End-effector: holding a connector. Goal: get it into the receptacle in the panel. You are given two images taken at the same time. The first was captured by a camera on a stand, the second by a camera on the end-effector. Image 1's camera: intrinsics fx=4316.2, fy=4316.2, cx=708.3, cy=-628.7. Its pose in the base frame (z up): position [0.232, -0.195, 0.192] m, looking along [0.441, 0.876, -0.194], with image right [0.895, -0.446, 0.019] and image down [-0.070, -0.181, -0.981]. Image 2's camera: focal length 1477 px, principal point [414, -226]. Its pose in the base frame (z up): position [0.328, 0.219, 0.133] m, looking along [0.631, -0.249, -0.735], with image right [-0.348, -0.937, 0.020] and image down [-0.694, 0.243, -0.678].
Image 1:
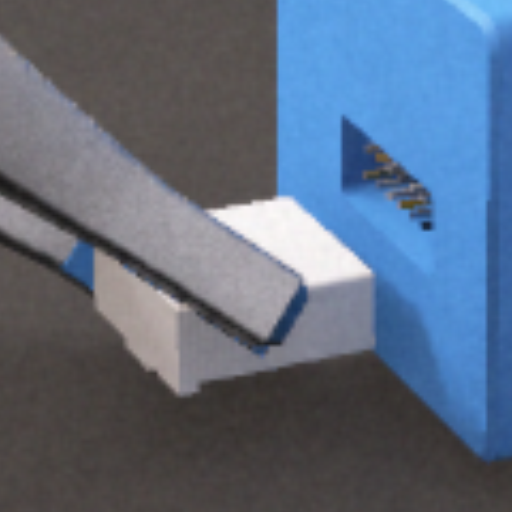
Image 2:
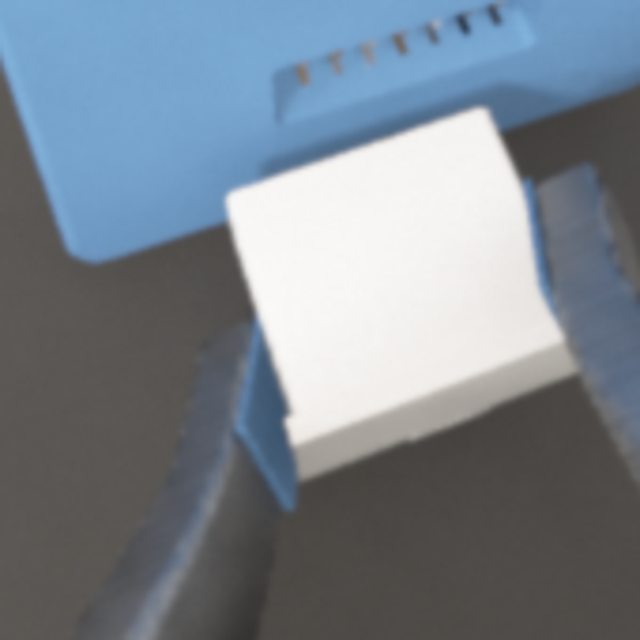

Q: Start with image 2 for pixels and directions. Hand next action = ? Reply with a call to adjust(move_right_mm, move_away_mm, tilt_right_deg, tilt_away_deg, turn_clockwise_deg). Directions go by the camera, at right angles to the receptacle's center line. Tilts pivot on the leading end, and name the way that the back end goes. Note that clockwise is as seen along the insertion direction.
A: adjust(7.7, -8.7, 0, -1, 1)
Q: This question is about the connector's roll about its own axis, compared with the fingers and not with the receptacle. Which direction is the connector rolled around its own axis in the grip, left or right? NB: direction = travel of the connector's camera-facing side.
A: right
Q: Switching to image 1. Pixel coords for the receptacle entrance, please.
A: [385, 194]
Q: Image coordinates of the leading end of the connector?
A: [332, 271]
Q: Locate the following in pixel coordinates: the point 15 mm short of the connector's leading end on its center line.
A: [196, 296]
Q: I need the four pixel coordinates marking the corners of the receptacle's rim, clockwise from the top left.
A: [341, 112], [432, 194], [432, 279], [341, 194]
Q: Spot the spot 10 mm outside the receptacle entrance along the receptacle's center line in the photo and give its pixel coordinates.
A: [294, 209]
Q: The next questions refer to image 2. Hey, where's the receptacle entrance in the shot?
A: [410, 57]
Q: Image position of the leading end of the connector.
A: [359, 170]
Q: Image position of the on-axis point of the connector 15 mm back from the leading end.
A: [419, 327]
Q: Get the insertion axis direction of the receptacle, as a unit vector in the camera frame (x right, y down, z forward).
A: [-0.35, -0.69, 0.63]
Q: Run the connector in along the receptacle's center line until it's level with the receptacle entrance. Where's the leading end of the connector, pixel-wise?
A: [346, 136]
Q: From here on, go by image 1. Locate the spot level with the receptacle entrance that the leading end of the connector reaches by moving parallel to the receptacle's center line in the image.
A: [363, 265]
